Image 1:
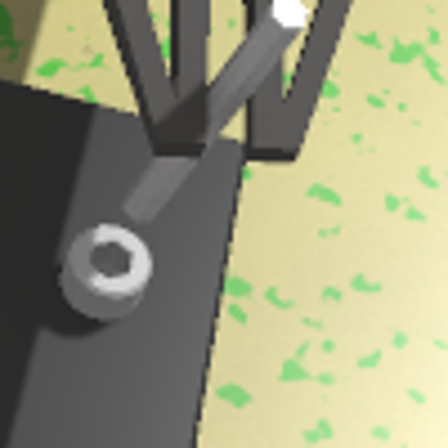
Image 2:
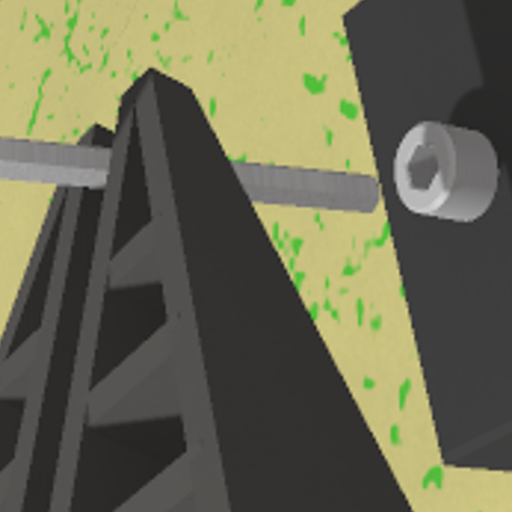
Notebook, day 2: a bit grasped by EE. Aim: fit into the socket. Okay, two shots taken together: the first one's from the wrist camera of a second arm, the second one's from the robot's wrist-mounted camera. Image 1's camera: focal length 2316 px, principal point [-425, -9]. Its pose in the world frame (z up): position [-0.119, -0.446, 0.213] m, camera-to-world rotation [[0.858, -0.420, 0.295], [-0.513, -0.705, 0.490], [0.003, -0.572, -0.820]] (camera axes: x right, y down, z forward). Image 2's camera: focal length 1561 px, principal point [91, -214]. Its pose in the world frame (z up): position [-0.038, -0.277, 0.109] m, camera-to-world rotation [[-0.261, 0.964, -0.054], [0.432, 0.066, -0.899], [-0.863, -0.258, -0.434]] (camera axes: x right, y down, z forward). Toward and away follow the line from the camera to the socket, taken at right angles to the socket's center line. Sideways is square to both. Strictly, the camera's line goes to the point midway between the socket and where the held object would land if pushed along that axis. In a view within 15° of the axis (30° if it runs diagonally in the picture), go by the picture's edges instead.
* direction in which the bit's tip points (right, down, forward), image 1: [-0.14, 0.53, 0.84]
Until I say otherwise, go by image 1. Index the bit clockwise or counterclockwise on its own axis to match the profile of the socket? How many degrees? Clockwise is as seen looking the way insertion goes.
counterclockwise, 5°
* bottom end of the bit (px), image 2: [371, 194]
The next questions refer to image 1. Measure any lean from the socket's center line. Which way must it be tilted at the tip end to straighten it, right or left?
right
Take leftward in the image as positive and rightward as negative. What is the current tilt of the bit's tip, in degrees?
8°
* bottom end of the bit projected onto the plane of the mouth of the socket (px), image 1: [127, 236]
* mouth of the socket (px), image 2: [421, 166]
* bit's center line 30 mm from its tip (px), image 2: [31, 160]
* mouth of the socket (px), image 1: [111, 258]
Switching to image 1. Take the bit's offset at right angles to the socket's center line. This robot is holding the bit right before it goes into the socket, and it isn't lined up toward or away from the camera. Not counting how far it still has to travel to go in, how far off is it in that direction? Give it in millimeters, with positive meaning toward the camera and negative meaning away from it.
-3.0 mm
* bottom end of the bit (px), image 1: [138, 208]
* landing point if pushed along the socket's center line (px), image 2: [421, 203]
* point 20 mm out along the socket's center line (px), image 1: [155, 149]
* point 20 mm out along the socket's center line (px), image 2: [227, 128]
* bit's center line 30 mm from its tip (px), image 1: [264, 45]
